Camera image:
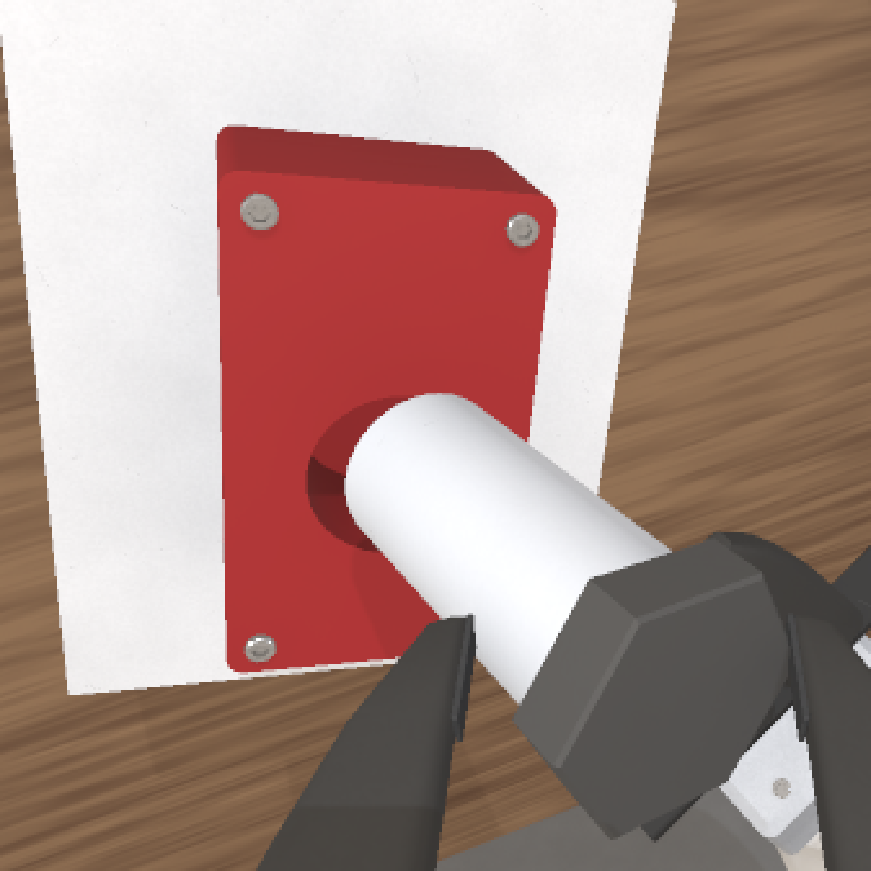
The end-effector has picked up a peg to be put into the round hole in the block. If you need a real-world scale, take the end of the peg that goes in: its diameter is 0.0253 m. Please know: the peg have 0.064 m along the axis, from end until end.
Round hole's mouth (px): [398, 477]
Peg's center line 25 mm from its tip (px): [503, 542]
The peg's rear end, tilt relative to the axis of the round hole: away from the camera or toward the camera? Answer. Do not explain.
Away
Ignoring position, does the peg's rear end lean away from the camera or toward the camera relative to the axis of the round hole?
Away
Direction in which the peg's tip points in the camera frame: [-0.59, -0.39, 0.70]
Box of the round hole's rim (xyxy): [306, 397, 484, 552]
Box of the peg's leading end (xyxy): [352, 400, 482, 529]
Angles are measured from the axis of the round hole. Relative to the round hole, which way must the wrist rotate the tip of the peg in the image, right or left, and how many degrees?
Right, 16 degrees
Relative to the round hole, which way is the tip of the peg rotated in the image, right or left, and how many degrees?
Left, 16 degrees
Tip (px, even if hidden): [420, 466]
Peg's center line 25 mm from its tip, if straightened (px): [453, 553]
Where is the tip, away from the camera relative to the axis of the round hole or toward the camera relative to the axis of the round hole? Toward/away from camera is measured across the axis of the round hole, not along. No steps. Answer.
Toward
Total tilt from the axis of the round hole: 16°
